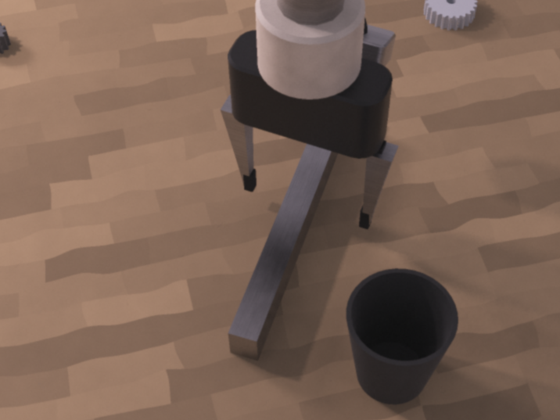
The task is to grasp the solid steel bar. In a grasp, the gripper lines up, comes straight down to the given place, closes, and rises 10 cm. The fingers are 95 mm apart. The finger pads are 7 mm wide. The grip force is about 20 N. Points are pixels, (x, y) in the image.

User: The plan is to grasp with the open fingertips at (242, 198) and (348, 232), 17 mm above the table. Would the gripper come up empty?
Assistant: No
